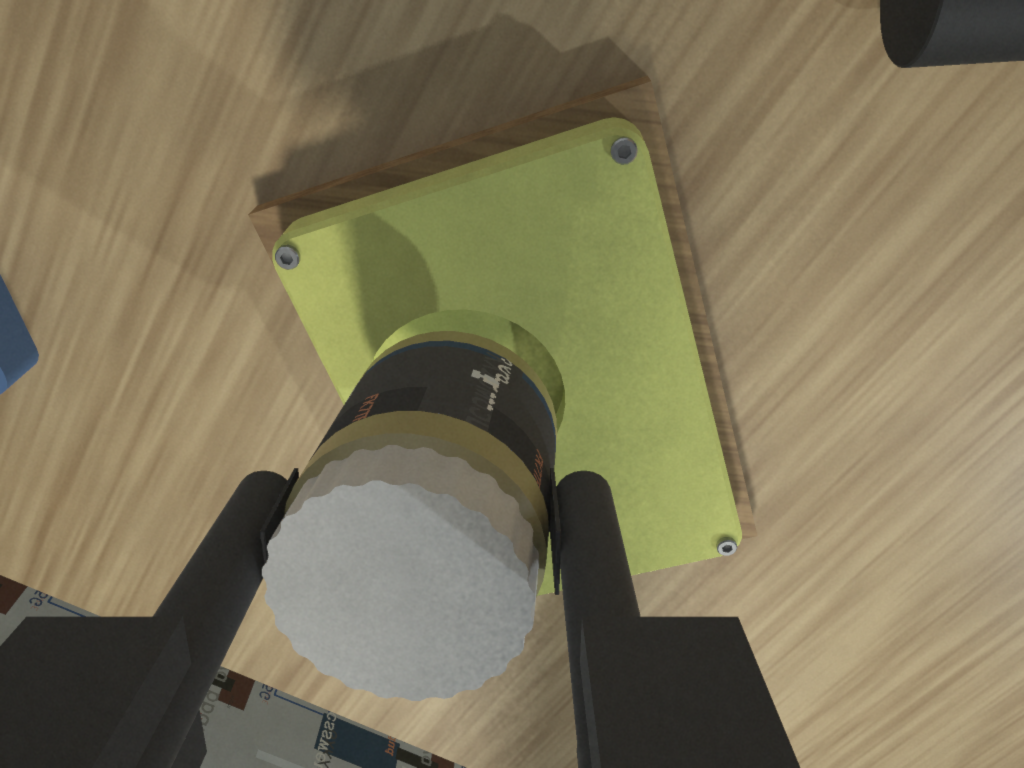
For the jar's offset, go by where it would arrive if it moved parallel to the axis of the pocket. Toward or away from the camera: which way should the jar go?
Away from the camera
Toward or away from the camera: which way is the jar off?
Toward the camera
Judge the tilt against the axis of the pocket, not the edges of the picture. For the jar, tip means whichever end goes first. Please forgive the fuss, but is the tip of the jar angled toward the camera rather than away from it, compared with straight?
No
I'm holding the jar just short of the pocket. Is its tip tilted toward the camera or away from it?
Away from the camera.
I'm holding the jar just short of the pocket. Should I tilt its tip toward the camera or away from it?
Toward the camera.
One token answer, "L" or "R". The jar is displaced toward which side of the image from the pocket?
L
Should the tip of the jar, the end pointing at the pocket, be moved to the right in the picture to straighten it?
No
